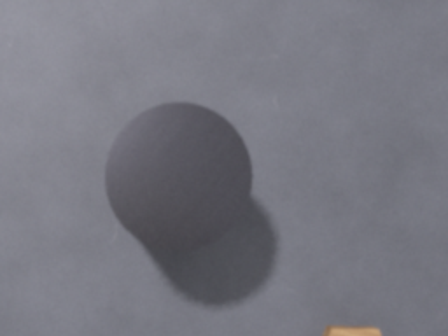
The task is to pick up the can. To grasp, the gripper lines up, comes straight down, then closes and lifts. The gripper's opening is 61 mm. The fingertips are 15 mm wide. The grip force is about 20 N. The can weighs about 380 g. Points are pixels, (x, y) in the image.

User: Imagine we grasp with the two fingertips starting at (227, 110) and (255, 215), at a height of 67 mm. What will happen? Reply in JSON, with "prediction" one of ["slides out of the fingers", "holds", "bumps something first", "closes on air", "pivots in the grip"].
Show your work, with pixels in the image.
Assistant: Way in: clear.
The fingers overlap it by 43 mm from their tips.
They meet a corner or a slope.
That's too steep for friction to hold.
Answer: {"prediction": "slides out of the fingers"}
